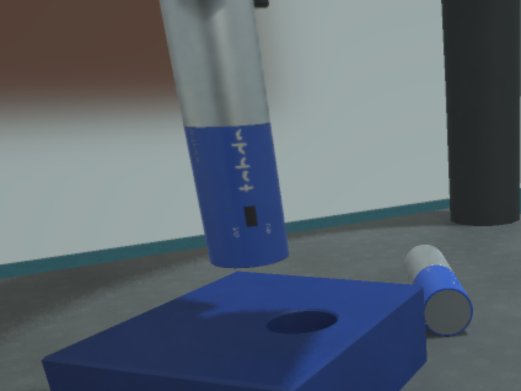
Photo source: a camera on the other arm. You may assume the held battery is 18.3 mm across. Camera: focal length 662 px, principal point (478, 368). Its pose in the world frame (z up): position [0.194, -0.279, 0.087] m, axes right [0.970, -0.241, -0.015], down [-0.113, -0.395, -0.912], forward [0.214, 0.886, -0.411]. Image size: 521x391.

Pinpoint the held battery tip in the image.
(250, 258)
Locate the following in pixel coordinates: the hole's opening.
(301, 320)
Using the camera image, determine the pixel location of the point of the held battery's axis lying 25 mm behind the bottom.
(232, 150)
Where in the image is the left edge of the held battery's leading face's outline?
(210, 262)
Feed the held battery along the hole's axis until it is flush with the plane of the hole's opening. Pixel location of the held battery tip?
(263, 337)
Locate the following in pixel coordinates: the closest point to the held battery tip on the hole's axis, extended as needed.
(291, 246)
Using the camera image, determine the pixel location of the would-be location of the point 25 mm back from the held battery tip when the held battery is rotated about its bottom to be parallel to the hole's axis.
(233, 150)
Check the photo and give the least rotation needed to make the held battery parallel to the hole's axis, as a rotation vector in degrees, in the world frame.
[0, 0, 0]
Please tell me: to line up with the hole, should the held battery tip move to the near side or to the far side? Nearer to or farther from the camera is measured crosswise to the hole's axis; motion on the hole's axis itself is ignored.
Far side
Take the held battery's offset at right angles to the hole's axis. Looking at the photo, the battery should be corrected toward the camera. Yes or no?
No
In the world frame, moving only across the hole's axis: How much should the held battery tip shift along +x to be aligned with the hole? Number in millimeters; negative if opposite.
9.6
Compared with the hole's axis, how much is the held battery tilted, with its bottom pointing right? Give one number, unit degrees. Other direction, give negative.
0
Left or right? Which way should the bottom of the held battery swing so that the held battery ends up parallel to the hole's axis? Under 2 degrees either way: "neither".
neither
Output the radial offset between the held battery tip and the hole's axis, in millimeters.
13.8
